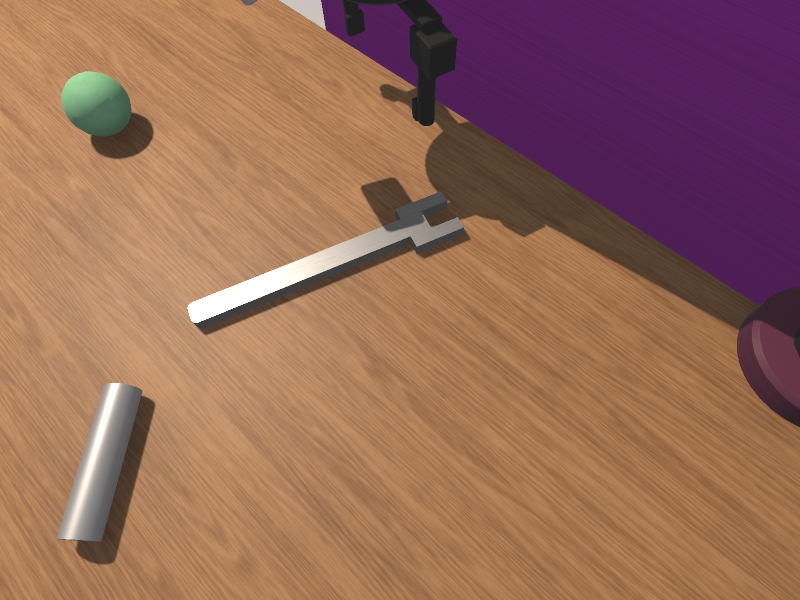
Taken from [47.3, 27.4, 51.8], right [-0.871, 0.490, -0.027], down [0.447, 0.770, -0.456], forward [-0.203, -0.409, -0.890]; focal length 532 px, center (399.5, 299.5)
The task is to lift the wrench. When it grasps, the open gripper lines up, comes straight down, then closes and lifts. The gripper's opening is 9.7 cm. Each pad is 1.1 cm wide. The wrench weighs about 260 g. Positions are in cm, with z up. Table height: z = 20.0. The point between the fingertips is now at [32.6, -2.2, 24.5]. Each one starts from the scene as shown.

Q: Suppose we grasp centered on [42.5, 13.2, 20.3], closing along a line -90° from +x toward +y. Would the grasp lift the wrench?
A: No

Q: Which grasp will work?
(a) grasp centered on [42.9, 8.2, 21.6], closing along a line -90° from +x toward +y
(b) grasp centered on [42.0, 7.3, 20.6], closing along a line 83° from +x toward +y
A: (b)

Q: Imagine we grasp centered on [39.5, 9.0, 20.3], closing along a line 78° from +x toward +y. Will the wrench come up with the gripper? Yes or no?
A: Yes

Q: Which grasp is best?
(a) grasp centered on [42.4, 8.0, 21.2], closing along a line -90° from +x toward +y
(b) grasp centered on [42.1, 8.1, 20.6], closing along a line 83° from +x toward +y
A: (b)

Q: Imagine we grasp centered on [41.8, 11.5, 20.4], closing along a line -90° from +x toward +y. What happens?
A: It's held firmly, and lifts cleanly.

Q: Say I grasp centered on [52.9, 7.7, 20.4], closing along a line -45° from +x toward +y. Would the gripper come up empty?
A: Yes.

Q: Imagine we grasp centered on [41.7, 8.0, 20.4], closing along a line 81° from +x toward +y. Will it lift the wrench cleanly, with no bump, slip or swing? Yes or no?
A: Yes

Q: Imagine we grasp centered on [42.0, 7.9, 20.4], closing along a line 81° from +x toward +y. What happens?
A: It's held firmly, and lifts cleanly.
